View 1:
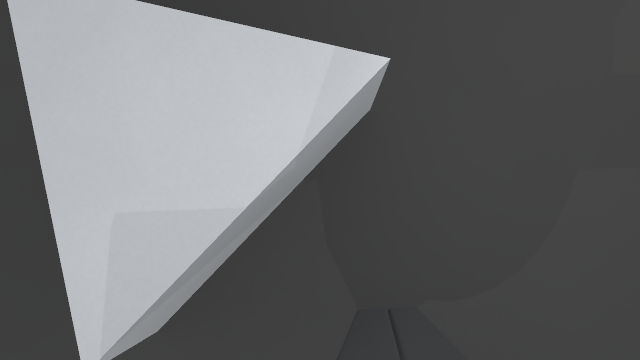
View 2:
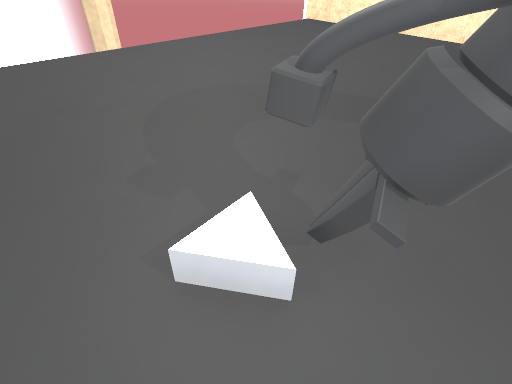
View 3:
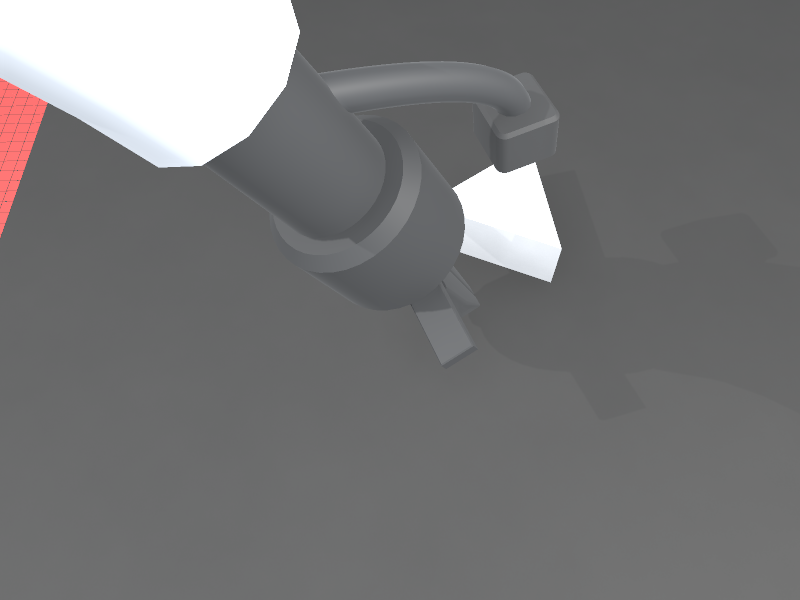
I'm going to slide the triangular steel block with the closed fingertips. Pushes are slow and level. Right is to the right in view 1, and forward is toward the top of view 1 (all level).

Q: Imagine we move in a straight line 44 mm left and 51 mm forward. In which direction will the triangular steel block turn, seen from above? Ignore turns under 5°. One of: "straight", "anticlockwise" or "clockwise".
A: anticlockwise

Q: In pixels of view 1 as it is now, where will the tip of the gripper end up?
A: (196, 105)

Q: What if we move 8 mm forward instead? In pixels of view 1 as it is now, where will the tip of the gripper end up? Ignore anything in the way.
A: (385, 294)

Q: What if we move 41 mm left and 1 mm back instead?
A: (201, 332)
